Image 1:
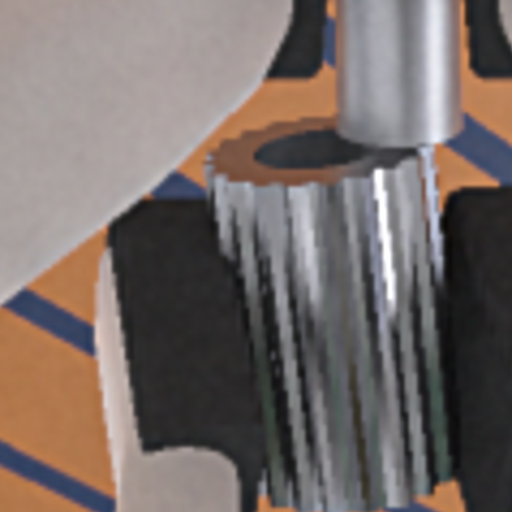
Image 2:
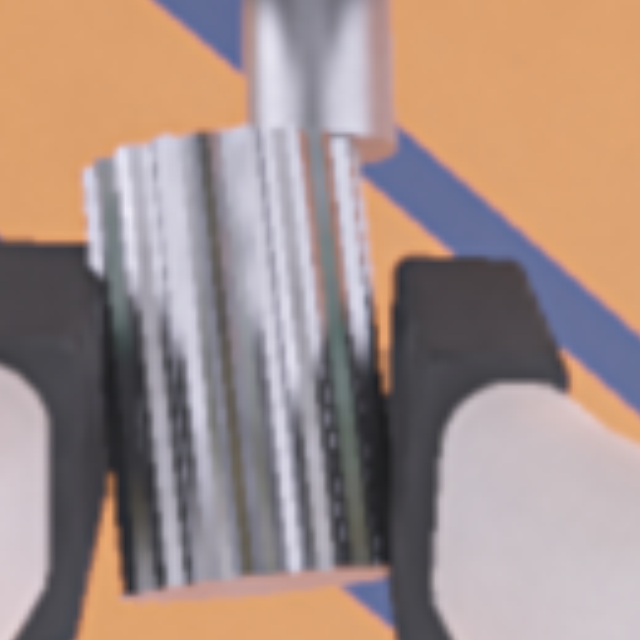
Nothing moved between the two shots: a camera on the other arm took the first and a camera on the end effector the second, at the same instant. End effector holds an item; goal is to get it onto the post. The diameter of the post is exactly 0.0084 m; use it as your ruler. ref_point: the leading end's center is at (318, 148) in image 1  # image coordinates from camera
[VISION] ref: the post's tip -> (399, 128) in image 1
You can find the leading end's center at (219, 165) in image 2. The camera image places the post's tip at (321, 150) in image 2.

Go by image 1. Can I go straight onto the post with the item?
No. Tilt the item's rear end 5° left, pivoting on its leading end. Move the item 5.5 mm right and 1.6 mm farther from the camera. Then push it straight on.
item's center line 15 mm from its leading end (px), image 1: (341, 355)
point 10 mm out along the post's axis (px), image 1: (401, 267)
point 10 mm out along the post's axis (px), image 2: (325, 327)
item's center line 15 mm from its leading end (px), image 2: (246, 430)
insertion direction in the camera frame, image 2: [-0.02, -0.99, 0.11]
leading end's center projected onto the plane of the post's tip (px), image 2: (219, 150)
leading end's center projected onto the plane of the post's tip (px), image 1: (317, 137)
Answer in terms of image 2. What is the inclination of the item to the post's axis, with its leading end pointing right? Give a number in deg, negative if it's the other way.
-5
